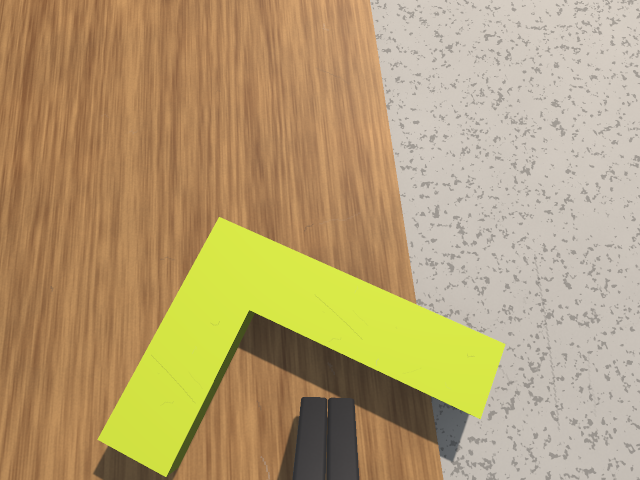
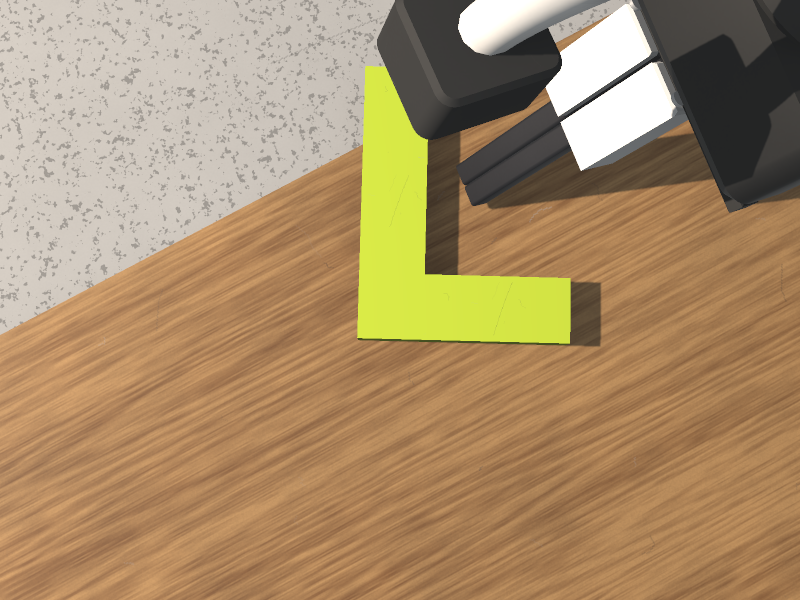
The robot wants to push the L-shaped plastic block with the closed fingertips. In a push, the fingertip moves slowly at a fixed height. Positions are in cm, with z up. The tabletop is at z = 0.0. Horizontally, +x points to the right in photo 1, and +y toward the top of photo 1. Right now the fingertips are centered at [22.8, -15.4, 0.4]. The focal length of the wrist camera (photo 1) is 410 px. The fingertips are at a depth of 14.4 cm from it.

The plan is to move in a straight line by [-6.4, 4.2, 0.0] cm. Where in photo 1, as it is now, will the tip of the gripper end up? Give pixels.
[159, 288]

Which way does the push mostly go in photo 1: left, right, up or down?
left

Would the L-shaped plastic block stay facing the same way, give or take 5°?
No

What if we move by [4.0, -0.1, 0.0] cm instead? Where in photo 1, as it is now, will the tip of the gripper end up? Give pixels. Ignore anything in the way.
[441, 411]
